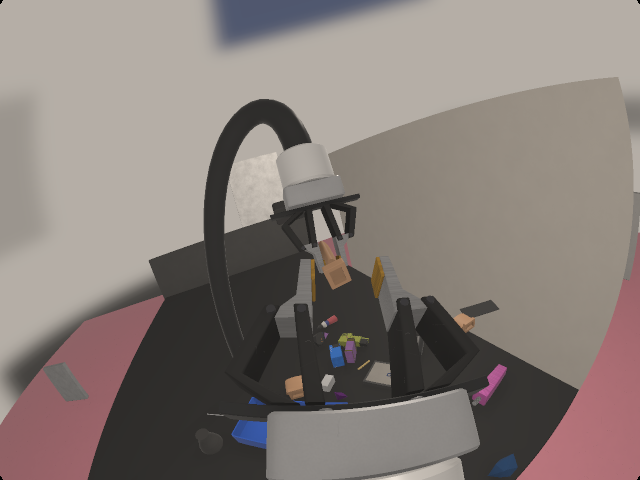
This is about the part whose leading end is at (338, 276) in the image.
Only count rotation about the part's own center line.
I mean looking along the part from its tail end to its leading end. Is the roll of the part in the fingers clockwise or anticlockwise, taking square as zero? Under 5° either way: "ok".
Clockwise
